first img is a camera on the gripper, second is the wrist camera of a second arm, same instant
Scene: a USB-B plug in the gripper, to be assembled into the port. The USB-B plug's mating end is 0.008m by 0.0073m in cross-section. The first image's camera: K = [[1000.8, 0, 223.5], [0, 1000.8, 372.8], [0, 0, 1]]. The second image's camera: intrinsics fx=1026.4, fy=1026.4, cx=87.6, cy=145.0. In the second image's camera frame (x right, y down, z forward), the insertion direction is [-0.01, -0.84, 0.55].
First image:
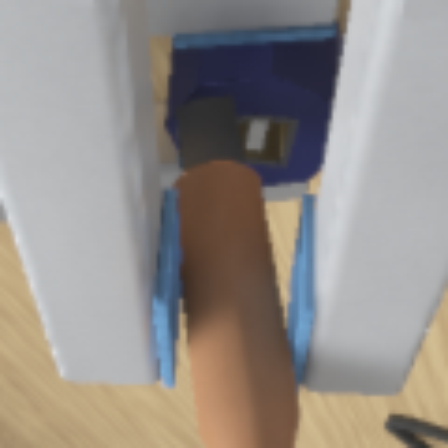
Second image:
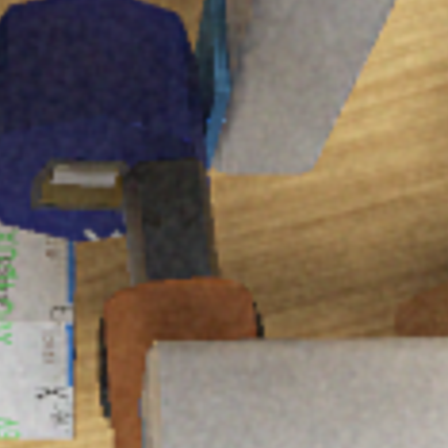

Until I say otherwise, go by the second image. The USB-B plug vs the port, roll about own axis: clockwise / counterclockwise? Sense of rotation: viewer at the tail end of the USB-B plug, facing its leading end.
Counterclockwise

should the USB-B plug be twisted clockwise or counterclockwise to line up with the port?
clockwise

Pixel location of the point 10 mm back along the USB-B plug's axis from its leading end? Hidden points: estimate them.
[174, 274]

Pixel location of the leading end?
[164, 173]

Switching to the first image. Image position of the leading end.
[204, 118]

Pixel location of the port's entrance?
[256, 140]

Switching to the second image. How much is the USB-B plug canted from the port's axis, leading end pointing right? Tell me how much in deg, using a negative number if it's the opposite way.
-2

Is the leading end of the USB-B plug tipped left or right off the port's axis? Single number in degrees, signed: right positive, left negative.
-2

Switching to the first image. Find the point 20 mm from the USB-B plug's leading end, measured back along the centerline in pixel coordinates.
[223, 247]

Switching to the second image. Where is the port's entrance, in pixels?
[84, 185]

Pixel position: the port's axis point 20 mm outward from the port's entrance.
[86, 373]

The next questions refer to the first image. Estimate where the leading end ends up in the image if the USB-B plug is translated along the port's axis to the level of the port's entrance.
[205, 100]

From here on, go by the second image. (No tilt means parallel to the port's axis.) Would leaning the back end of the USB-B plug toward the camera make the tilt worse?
No

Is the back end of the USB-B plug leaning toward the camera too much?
No

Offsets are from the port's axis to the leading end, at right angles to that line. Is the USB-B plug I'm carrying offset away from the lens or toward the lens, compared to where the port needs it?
It's offset toward the lens.

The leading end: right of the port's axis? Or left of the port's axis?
Right

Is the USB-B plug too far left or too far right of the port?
right

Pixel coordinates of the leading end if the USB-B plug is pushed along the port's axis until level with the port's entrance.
[163, 148]

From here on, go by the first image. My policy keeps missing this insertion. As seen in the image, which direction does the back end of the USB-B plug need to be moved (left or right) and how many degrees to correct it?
Left, 9 degrees

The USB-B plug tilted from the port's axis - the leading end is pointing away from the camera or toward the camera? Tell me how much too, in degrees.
3° away
